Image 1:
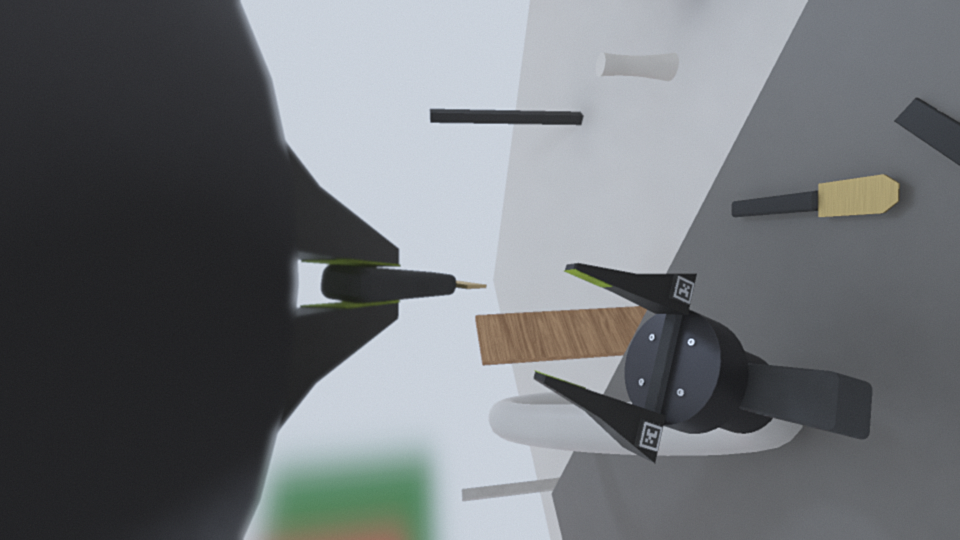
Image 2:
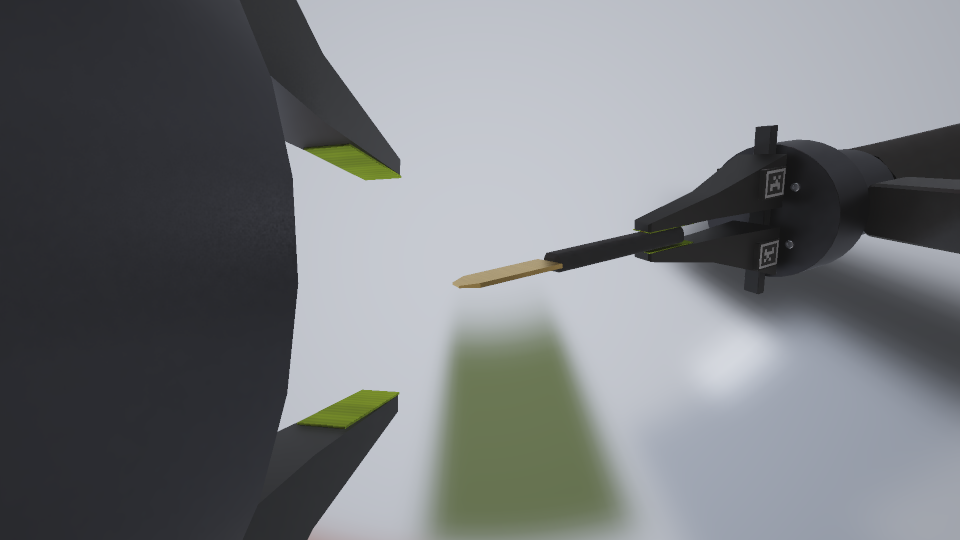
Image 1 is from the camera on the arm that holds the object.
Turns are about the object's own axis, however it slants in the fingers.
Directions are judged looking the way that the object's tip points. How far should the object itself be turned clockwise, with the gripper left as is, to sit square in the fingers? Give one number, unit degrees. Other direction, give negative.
-8
